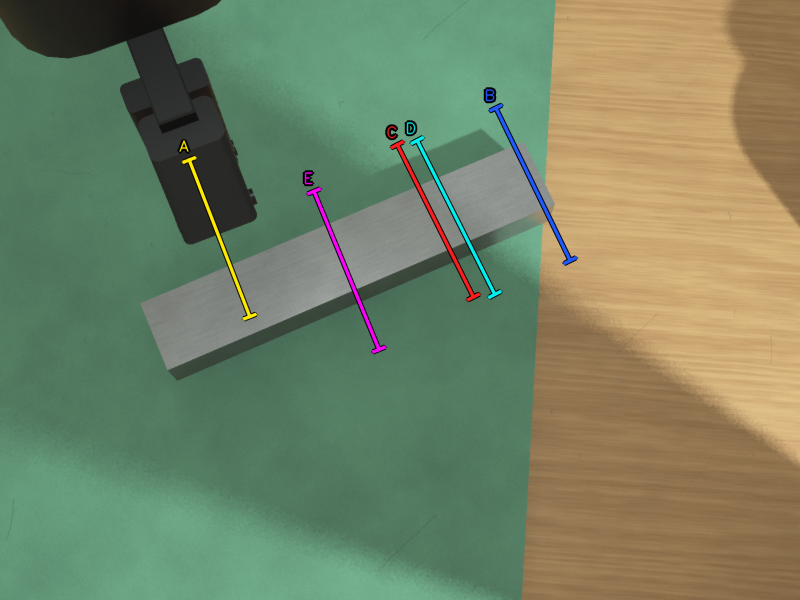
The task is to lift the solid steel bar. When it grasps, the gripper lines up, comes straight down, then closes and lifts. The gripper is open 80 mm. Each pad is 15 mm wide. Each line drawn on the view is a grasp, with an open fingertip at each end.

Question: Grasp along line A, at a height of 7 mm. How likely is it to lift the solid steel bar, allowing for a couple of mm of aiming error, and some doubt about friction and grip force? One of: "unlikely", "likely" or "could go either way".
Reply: unlikely
